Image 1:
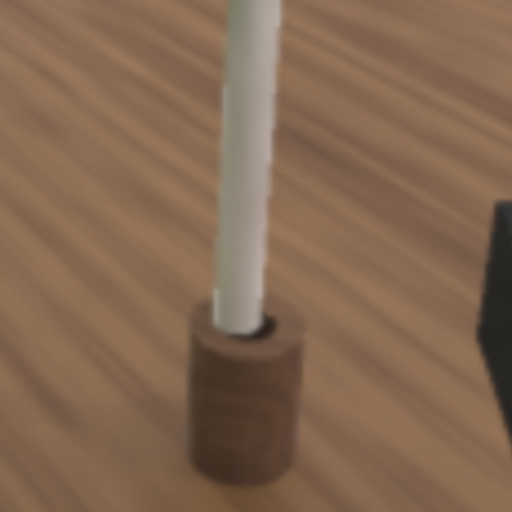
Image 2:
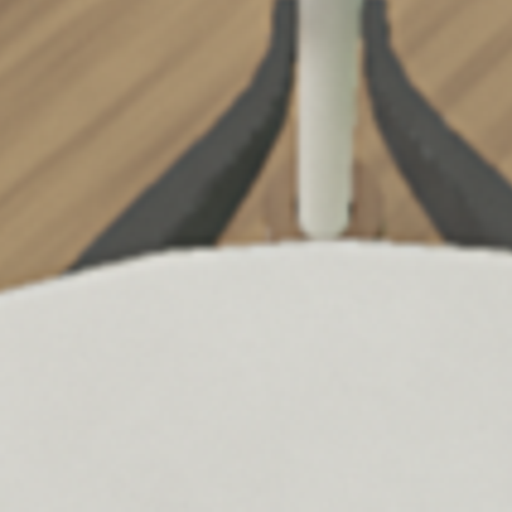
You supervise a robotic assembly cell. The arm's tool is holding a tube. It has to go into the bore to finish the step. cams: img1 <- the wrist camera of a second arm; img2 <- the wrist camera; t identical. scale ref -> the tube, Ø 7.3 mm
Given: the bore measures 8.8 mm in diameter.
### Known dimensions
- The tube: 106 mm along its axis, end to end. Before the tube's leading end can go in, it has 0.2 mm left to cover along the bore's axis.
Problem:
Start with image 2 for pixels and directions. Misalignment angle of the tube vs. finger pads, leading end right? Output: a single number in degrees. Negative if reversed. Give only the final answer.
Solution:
-1
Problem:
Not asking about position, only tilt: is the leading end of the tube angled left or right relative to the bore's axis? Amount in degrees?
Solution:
1° left
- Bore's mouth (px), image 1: (248, 323)
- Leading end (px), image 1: (236, 320)
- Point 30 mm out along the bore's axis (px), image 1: (258, 153)
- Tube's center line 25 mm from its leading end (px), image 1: (244, 182)
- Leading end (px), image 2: (323, 216)
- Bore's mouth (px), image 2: (323, 205)
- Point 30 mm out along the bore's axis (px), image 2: (322, 120)
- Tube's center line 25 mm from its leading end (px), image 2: (326, 147)
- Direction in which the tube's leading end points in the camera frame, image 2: [-0.02, 0.56, 0.83]
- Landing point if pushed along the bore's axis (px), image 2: (323, 217)
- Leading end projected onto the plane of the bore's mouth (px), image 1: (236, 321)
